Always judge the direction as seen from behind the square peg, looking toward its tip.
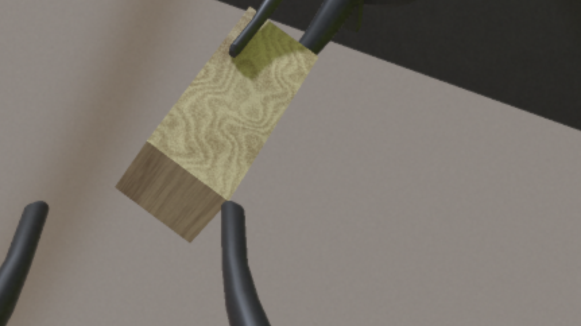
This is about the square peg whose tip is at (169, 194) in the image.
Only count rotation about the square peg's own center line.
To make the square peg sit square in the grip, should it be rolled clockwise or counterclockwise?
clockwise
